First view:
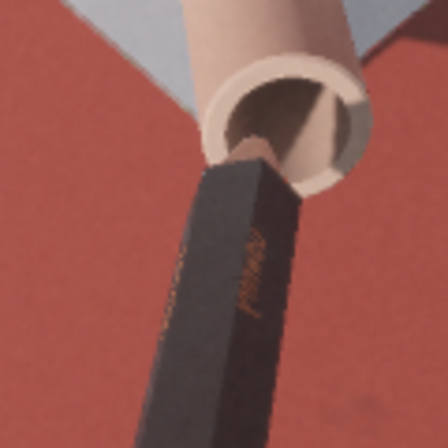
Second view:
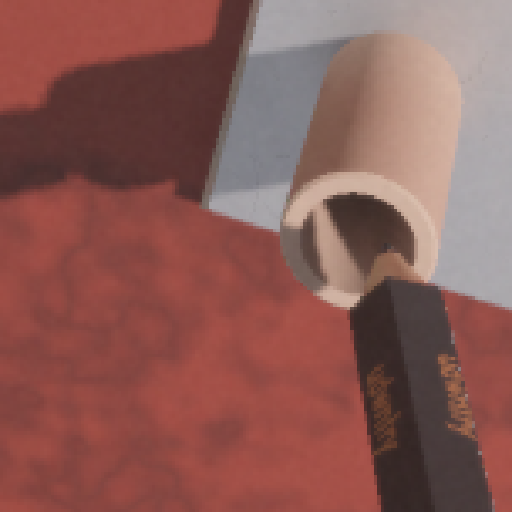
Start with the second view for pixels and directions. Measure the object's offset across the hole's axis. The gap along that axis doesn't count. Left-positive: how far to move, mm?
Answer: 2.6 mm
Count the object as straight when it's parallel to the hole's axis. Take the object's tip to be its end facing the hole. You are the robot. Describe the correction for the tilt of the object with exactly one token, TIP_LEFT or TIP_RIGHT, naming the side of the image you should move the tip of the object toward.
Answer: TIP_RIGHT
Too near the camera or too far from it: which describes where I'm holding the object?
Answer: Too near the camera.
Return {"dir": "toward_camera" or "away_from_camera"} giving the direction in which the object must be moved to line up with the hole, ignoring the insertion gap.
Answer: {"dir": "away_from_camera"}
